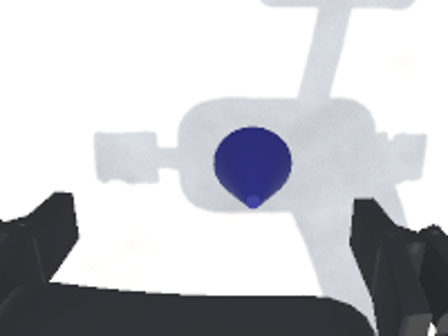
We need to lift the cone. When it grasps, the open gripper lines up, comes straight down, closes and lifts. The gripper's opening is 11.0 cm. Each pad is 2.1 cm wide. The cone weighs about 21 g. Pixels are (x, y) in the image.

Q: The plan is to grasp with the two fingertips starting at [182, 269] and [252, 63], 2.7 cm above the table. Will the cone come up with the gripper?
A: No.
